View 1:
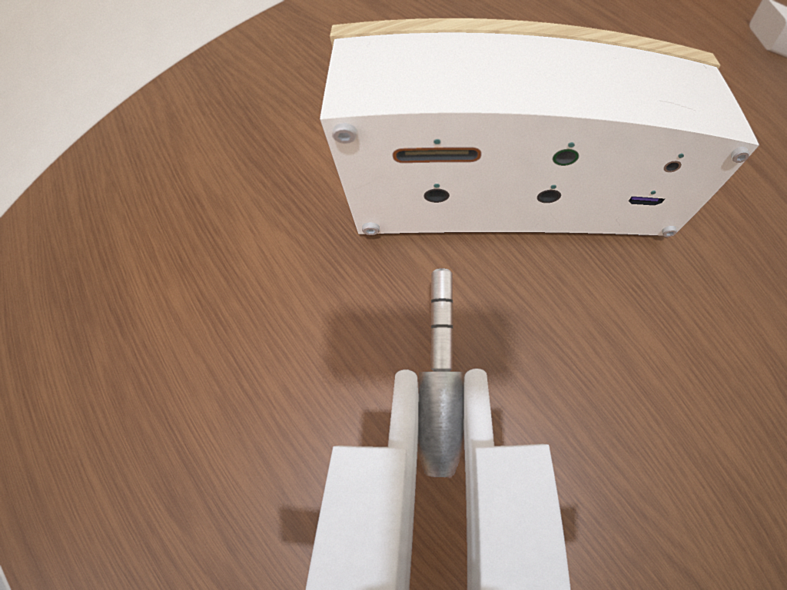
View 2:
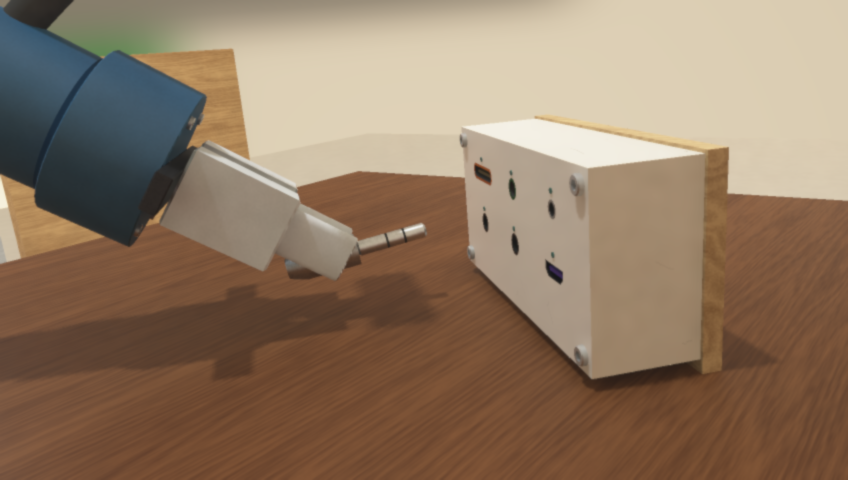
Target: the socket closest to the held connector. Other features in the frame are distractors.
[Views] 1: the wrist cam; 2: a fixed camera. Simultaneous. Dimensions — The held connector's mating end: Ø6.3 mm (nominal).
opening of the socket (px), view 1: [436, 195]
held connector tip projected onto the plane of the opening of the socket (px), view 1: [439, 194]
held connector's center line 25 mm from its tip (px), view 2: [368, 245]
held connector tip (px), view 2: [425, 229]
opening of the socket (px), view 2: [485, 222]
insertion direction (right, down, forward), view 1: [0.02, -0.94, 0.33]
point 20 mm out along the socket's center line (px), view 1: [438, 250]
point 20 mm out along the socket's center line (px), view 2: [440, 228]
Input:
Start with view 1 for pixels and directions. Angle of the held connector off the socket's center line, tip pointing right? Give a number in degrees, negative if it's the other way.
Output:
1.2
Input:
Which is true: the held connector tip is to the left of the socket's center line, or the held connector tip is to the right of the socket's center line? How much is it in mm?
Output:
0.8 mm right
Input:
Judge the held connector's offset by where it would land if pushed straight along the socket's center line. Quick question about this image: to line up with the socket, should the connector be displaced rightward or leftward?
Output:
It should be displaced leftward.
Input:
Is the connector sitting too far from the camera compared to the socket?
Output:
No
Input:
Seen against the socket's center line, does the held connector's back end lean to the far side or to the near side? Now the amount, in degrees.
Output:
8.8° to the far side
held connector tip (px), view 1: [441, 270]
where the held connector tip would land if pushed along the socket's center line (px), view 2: [486, 221]
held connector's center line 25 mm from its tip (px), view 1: [441, 354]
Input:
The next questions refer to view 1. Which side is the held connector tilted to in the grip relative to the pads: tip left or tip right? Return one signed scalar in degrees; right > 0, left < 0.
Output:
1.1
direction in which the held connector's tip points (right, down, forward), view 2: [0.95, -0.28, 0.13]
